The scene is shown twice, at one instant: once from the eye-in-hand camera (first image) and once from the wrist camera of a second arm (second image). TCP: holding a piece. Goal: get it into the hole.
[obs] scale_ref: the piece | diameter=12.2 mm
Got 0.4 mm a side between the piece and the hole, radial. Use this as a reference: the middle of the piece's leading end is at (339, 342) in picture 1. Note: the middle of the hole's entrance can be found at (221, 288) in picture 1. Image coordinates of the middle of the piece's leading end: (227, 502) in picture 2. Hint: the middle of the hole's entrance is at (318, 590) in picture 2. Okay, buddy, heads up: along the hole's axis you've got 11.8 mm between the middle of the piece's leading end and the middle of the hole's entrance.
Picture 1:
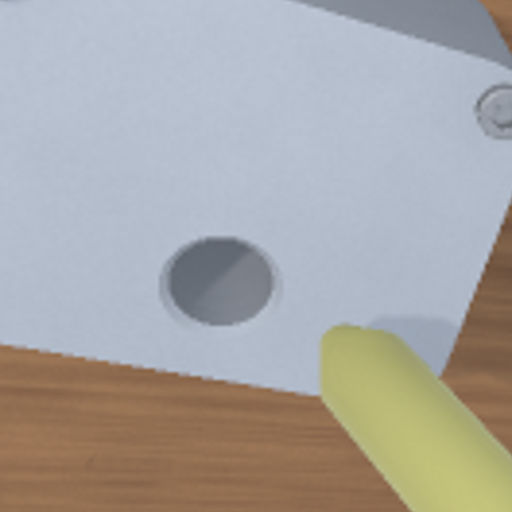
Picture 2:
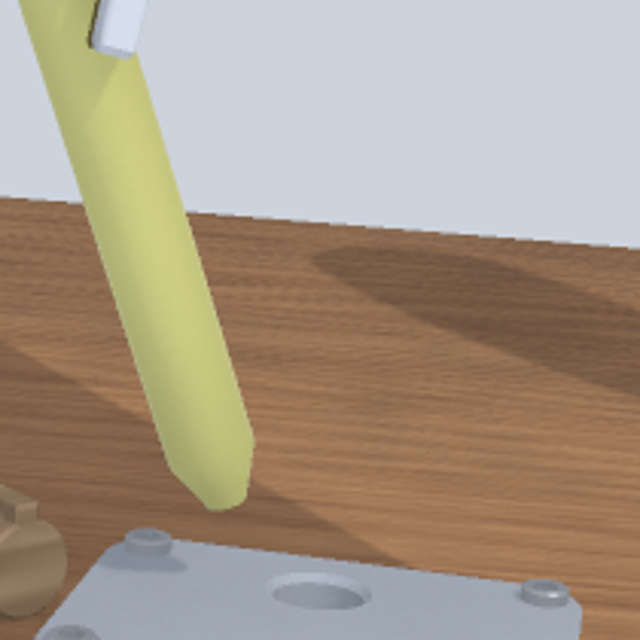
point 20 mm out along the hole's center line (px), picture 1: (226, 378)
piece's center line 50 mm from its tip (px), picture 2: (112, 137)
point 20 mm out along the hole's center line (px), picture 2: (331, 451)
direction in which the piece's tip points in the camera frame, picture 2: [0.29, 0.86, 0.42]
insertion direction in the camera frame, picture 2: [-0.07, 0.90, 0.44]
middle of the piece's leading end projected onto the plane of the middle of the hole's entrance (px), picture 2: (221, 584)
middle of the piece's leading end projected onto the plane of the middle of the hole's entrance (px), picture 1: (330, 293)
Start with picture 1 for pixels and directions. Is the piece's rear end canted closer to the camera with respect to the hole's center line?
no
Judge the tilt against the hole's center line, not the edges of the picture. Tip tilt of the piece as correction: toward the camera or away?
As correction, the tip should be tilted 3° away from the camera.
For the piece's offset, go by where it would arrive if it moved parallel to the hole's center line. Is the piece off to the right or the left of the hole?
It's off to the right.
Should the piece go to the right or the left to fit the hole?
It should go to the left.
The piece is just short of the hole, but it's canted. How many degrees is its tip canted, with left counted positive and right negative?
+20°
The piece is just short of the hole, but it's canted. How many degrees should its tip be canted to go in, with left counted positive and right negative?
-20°
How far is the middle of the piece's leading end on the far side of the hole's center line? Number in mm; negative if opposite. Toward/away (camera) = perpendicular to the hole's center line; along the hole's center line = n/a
2.3
